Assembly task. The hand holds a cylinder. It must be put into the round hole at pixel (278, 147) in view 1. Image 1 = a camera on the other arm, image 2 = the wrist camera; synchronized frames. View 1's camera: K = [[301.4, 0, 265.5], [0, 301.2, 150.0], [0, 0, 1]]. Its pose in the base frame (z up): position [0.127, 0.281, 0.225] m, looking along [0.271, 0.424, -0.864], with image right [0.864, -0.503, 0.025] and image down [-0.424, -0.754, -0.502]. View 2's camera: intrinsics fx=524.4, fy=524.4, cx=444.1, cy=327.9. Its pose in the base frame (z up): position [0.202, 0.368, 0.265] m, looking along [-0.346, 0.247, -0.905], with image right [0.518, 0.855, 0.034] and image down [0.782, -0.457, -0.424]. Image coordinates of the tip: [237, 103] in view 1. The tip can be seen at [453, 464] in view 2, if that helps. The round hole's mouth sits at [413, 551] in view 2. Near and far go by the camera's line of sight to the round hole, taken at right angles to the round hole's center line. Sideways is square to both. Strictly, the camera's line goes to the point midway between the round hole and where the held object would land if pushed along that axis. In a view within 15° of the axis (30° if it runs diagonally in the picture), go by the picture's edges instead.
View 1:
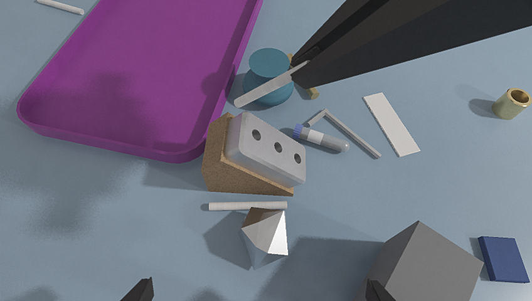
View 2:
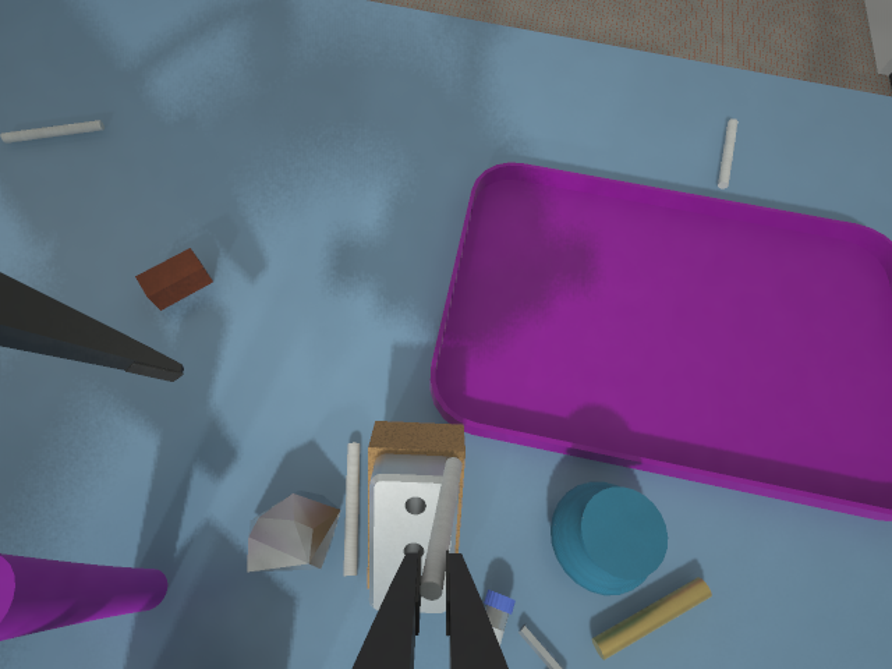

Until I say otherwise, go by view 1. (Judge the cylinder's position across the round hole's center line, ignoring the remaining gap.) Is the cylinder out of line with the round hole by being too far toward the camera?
Yes
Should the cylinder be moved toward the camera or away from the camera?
away from the camera
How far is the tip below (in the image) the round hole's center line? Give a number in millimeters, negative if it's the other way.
-39
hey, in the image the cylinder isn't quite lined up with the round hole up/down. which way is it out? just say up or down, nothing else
up
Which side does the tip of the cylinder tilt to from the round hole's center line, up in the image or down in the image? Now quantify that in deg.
up, 5°
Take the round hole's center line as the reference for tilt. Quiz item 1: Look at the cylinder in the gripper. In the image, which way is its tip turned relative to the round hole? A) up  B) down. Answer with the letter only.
A
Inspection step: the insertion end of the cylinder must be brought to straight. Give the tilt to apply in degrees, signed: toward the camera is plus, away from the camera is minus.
5°
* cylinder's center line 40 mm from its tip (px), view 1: [282, 79]
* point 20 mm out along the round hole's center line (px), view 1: [300, 137]
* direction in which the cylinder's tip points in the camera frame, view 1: [-0.69, 0.22, 0.69]
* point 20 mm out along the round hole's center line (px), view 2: [410, 591]
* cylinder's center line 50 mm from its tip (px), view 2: [435, 564]
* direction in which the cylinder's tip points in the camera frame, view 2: [0.12, -0.31, 0.94]
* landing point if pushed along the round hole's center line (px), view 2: [453, 461]
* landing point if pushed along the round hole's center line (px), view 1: [235, 104]
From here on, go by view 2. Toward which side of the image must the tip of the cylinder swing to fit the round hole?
Left
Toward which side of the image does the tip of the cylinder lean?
Right
